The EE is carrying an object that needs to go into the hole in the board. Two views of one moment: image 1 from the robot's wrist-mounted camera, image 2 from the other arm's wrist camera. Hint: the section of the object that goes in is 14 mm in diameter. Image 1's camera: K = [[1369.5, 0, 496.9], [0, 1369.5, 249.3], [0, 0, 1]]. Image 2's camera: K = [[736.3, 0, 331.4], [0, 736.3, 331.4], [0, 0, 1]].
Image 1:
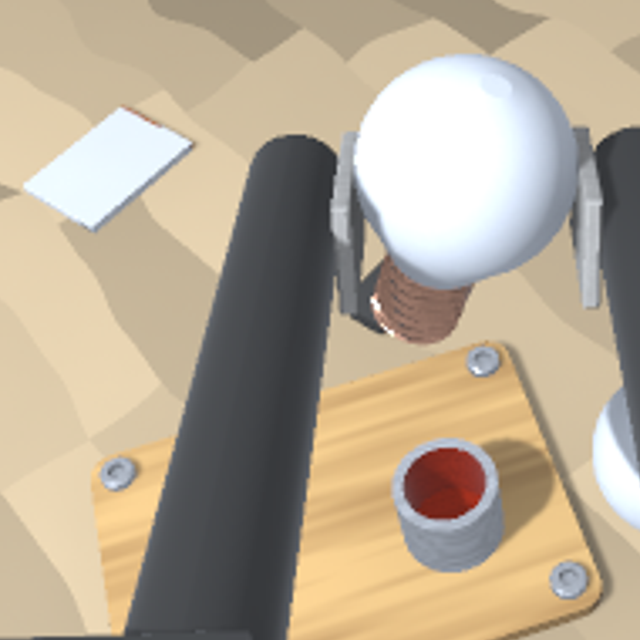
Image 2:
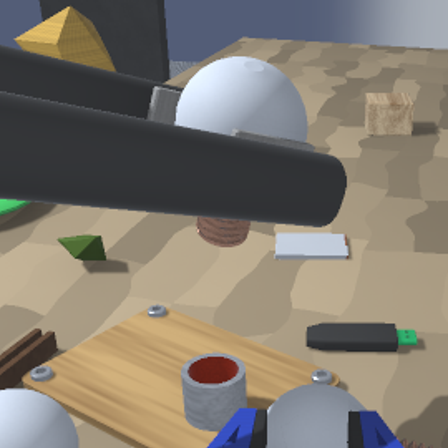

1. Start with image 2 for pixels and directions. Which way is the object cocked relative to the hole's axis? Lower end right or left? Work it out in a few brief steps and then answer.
Lower end at (221, 231)
30 mm back along its center line: (240, 133)
If it were straight, that would be at (215, 116)
The difference has a component of 23.4 px right
At about 4.23 px/mm, that's 23.4 / 4.23 = 5.5 mm
Its top leans asin(5.5 / 30) = 11° that way, so its lower end points left
=> left
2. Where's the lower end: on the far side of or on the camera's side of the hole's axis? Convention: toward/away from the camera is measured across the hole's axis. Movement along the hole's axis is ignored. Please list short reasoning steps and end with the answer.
Image 2: lower end at (221, 231), hole at (213, 369)
Image 1: lower end at (414, 310), hole at (444, 483)
Let g be the gap along the axis, d the offset away from image 2's camera, and s the offset to the right in image 2
s ≈ 4.6 mm
In image 2 it looks 36.2 mm out along the axis: 0.83 g + 0.55 d - 0.01 s = 36.2
In image 1 it looks 1.0 mm across the axis (right is positive): -0.75 d + 0.66 s = 1.0
Solving: g = 41.9 mm, d = 2.7 mm
=> far side
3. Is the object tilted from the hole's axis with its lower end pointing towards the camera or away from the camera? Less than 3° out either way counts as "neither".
away
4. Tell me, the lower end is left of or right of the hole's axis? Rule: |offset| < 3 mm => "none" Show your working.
Lower end at (221, 231), hole at (213, 369)
Gap along the axis ≈ 41.6 mm
Pushed straight in, it lands at (229, 363)
Its miss has a component of 16.0 px right
Scale that way ≈ 3.49 px/mm
Offset = 16.0 / 3.49 = 4.6 mm
=> right
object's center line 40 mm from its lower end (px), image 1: (482, 124)
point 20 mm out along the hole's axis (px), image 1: (431, 418)
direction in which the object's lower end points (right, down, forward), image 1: [-0.26, 0.64, 0.72]
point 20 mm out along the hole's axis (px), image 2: (209, 309)
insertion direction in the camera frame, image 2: [-0.03, 0.86, 0.51]
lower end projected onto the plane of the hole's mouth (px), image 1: (445, 456)
